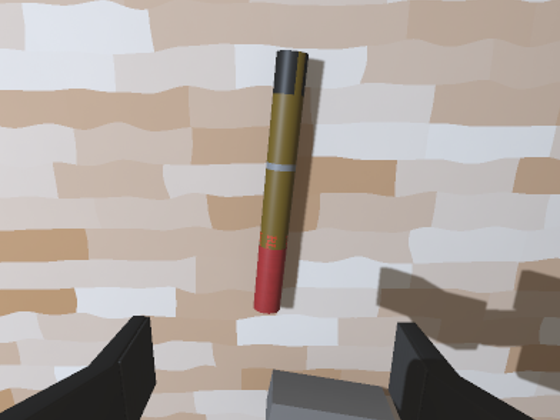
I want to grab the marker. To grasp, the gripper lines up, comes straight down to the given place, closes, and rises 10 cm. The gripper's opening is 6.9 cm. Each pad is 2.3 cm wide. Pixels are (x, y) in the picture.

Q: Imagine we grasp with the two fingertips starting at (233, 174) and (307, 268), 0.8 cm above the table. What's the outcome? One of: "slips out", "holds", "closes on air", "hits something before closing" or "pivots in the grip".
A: holds
